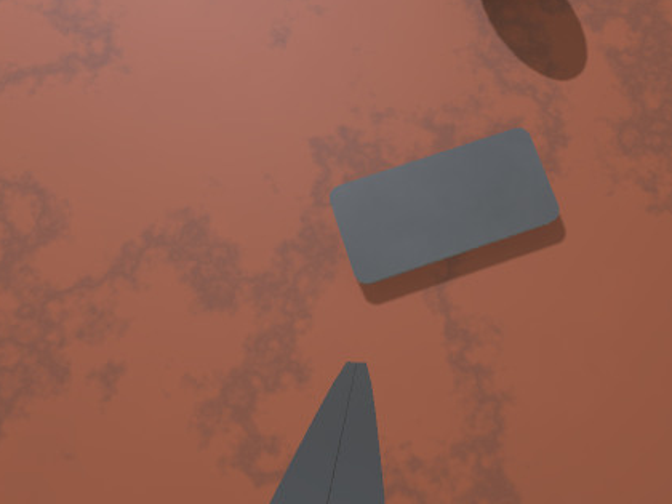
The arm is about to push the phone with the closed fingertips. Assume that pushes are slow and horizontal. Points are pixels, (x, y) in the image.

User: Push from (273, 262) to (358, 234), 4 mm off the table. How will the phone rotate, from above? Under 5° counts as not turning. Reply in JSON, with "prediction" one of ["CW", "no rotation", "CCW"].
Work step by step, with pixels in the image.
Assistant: In the image, it goes mostly right.
The center of mass is at (443, 205).
The push's line passes through the center of mass.
Pushing right, through the center of mass, slides it with almost no turn.
Answer: {"prediction": "no rotation"}
